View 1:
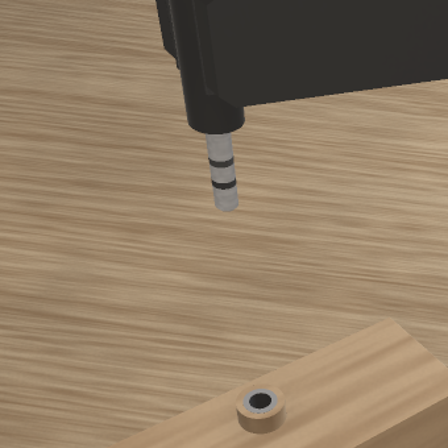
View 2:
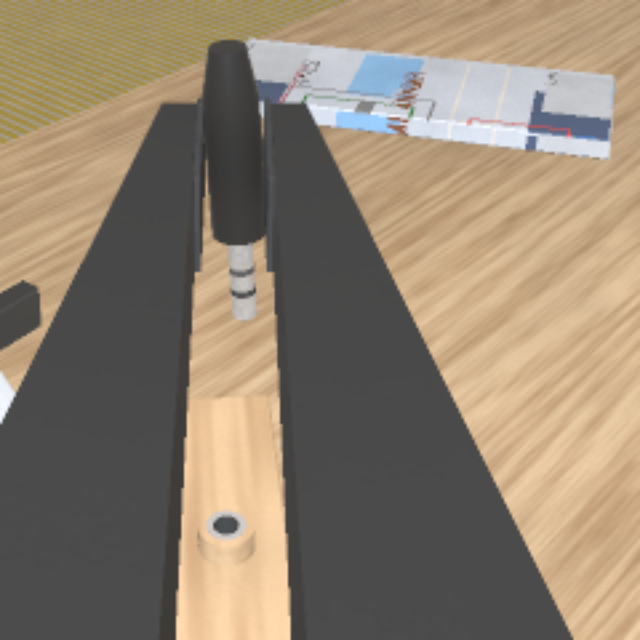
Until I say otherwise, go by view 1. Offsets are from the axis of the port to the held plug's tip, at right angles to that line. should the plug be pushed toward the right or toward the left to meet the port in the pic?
toward the right
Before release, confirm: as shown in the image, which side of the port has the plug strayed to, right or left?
Left
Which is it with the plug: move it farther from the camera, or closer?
Move it closer to the camera, 3.0 mm.
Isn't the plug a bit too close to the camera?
No
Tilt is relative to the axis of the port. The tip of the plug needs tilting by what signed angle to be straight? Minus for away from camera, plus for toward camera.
+2.6°
